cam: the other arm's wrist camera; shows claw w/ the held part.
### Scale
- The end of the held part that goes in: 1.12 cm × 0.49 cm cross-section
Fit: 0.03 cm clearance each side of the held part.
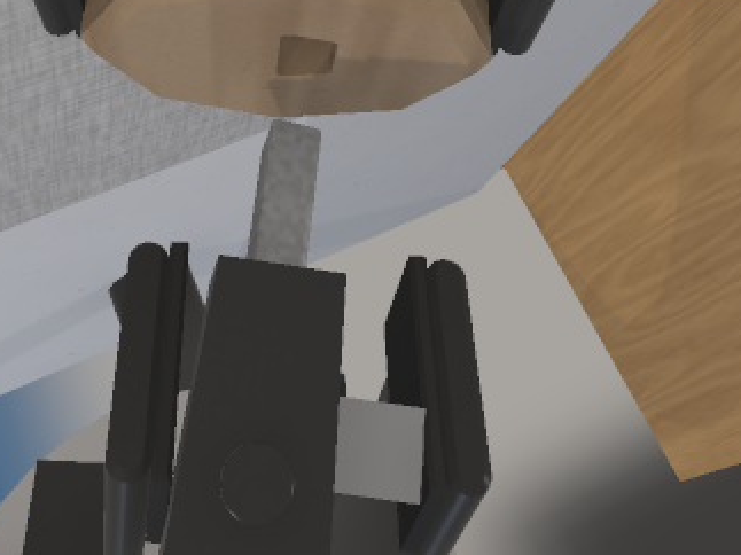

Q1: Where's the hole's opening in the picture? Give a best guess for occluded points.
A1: (306, 57)
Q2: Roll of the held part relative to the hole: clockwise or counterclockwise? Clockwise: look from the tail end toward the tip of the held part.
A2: clockwise
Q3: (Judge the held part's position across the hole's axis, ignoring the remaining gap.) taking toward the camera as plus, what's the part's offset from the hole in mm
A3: -4 mm
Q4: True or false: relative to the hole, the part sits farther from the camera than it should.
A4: True
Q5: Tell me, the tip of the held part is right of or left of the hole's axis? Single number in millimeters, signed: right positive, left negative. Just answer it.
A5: -1
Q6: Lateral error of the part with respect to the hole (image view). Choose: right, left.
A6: Left
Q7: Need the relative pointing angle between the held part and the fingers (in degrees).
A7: 69°
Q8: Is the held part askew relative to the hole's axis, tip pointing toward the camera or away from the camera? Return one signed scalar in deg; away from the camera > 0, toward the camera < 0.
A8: 0
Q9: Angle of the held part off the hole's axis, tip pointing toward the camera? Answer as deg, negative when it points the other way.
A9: 0
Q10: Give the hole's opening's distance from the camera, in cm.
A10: 10.8 cm
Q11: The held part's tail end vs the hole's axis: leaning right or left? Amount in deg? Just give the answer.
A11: left, 5°
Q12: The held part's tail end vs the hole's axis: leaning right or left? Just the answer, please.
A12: left
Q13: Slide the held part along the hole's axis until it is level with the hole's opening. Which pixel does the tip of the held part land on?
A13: (294, 69)
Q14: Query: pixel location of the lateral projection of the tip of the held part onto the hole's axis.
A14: (304, 127)
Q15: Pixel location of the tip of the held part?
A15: (291, 137)
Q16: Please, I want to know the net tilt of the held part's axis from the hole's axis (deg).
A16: 5°
